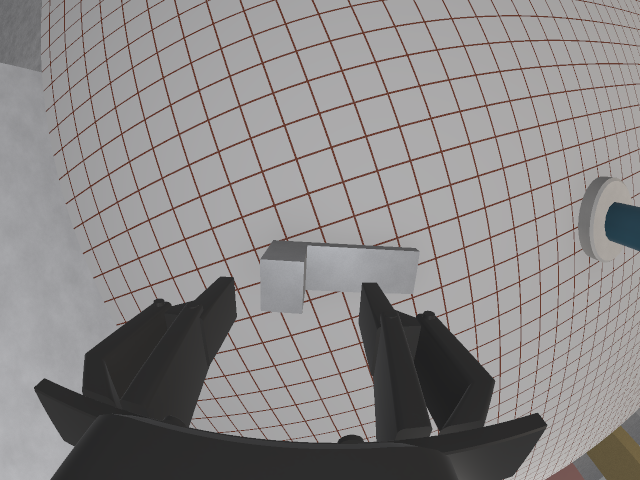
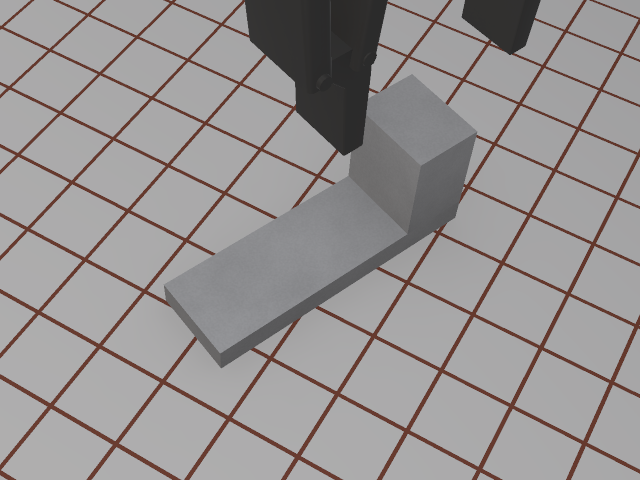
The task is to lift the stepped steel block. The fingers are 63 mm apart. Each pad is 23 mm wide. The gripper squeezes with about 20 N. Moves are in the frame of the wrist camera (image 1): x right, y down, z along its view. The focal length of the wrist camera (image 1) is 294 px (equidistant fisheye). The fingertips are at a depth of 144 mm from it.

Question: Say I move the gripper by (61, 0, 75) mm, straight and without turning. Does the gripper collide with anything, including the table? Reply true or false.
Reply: true
